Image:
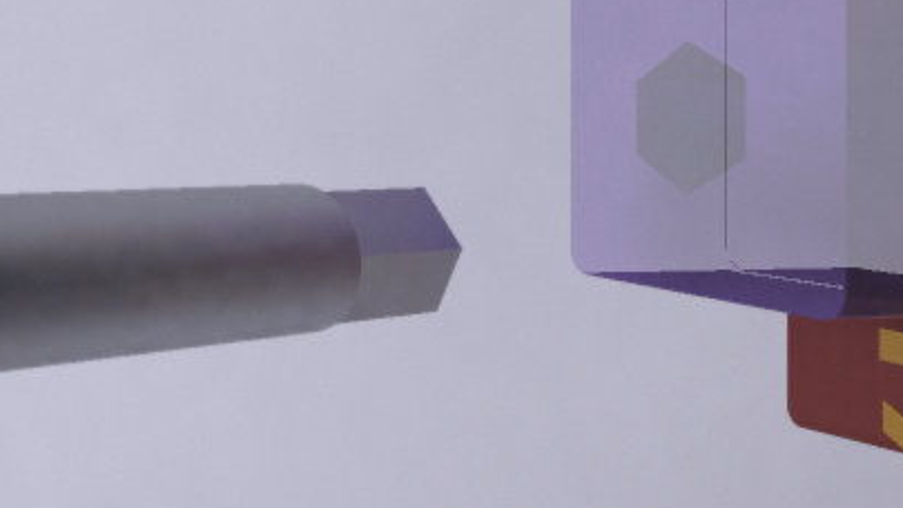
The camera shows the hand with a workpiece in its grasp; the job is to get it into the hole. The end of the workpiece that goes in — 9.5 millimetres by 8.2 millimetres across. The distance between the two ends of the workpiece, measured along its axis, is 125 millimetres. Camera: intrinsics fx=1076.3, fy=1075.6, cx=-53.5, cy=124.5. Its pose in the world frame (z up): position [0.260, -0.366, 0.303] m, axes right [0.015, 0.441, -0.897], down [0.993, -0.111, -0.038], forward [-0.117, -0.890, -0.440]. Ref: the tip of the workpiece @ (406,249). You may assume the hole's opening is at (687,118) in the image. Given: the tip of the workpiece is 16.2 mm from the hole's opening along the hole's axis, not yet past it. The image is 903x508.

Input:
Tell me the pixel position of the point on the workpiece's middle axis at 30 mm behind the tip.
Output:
(39,278)

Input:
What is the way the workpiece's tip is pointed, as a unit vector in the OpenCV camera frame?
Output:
[0.88, 0.00, 0.48]

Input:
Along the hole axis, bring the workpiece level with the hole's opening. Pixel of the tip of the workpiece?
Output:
(621,245)

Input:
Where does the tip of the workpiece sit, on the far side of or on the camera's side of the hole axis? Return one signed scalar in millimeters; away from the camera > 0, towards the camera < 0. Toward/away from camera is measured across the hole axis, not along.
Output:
+6.3

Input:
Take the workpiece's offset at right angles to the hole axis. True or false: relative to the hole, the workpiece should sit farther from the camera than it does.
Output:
False

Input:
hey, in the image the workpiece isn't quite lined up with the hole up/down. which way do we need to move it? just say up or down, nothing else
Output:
up

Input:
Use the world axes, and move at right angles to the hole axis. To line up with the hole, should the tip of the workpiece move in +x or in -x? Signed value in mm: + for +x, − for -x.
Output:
-8.2

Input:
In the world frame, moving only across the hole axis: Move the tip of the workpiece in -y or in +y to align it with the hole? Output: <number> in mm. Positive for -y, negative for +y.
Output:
-6.4

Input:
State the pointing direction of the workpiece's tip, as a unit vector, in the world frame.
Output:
[-0.04, -0.04, -1.00]

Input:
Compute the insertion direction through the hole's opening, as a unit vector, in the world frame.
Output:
[0.00, 0.32, -0.95]

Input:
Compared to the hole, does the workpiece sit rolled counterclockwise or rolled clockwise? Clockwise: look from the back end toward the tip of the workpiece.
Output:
clockwise

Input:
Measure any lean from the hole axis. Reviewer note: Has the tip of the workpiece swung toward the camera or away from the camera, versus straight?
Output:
The tip has swung 21° away from the camera.

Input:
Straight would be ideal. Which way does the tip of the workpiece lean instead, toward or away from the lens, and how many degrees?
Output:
Away from the lens, 21°
